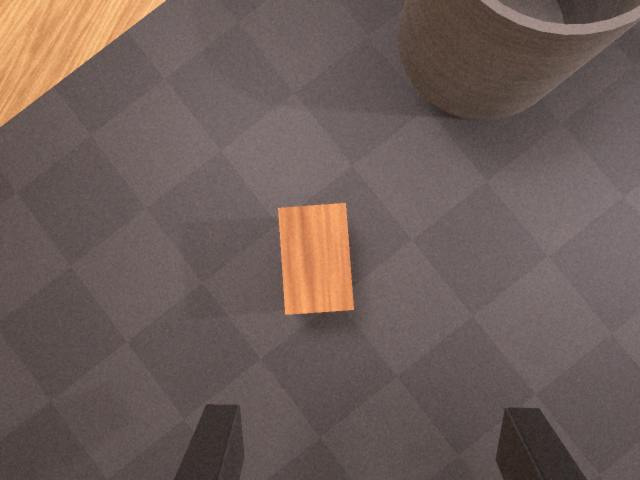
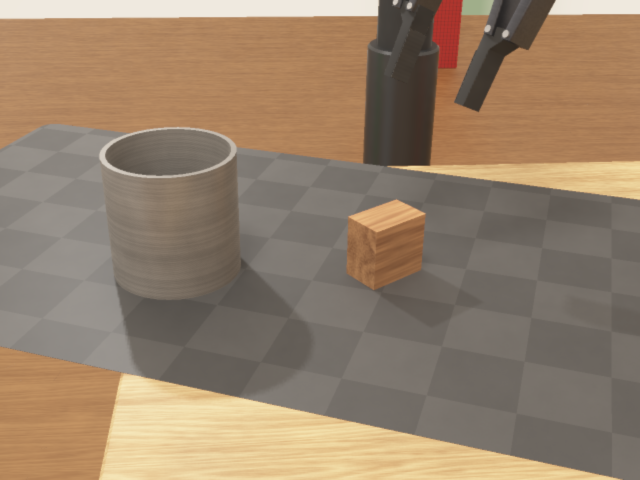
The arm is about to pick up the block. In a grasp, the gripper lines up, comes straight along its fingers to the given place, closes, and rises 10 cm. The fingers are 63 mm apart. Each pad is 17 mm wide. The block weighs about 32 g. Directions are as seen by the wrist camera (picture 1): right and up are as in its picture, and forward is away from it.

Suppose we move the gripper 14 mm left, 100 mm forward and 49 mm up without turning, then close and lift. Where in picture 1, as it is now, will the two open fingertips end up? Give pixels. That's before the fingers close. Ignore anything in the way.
[249, 235] and [385, 235]

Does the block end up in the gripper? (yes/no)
yes

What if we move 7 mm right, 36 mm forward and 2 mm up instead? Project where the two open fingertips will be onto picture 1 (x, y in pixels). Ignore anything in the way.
[281, 377] and [476, 379]

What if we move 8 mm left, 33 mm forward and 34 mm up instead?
[235, 281] and [433, 282]
